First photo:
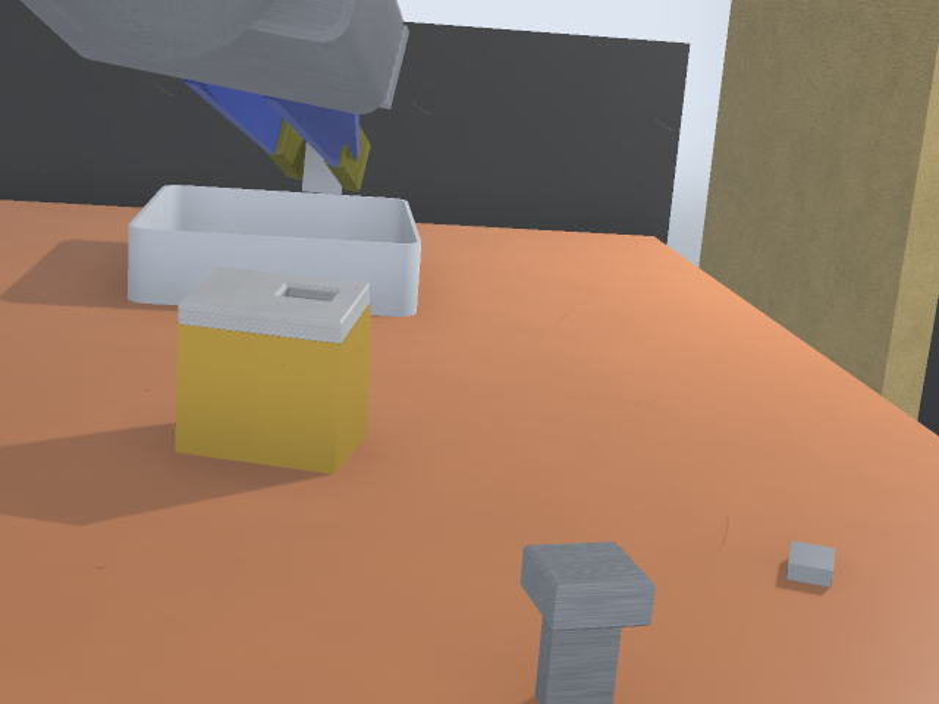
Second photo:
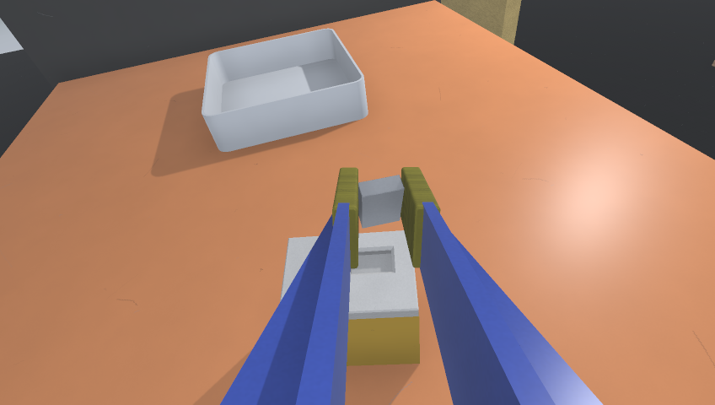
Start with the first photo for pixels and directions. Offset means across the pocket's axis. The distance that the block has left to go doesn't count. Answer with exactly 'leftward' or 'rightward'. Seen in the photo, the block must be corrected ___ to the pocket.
leftward
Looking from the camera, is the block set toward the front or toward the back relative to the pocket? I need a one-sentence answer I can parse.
It is set toward the front.
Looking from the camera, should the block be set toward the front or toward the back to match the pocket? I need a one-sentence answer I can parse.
It should be set toward the back.
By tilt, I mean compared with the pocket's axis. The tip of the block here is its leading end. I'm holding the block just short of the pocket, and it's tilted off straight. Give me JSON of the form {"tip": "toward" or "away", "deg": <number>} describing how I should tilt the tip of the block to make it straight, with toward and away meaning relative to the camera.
{"tip": "toward", "deg": 4}
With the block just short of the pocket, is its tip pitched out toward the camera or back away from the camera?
Back away from the camera
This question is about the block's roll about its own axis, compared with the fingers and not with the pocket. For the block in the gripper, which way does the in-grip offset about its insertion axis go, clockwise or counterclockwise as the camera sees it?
counterclockwise
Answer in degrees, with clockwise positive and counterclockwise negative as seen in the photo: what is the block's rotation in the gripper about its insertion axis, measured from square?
-13°
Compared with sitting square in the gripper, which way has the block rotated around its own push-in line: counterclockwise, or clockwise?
It has rotated counterclockwise, by 13 degrees.
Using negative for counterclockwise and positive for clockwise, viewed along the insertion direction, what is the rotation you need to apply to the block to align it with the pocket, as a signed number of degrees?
+13°
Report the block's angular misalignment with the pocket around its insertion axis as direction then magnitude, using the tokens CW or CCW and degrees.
CCW 13
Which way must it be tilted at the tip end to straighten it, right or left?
right
